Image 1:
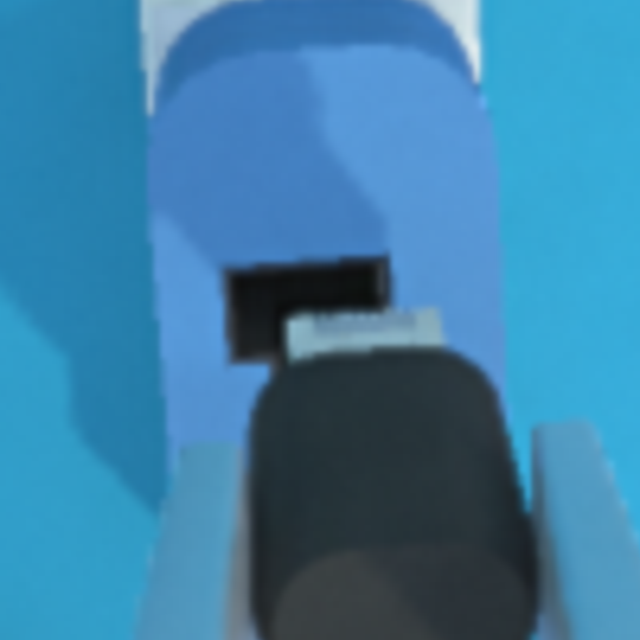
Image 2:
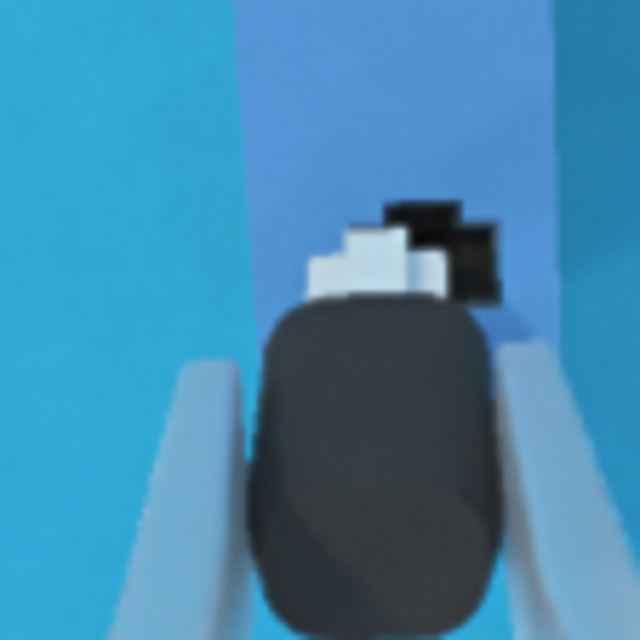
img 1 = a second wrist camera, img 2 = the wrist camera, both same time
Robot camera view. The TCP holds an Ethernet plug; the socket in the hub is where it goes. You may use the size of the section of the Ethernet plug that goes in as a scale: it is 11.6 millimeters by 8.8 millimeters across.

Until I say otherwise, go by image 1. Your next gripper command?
Shift the Ethernet plug 4 mm to the left and 1 mm nearer to the camera. Then guide it straight in.
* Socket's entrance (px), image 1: (308, 310)
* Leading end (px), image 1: (364, 351)
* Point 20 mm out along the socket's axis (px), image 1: (317, 420)
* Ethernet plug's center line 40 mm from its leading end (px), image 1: (400, 620)
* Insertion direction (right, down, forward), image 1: [-0.08, -0.26, 0.96]
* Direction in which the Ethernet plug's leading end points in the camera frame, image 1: [-0.08, -0.26, 0.96]
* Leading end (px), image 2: (379, 286)
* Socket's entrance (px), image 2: (425, 266)
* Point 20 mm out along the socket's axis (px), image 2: (429, 375)
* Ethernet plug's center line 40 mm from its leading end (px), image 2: (374, 548)
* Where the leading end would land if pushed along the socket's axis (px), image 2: (379, 256)
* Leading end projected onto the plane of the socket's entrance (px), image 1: (360, 320)
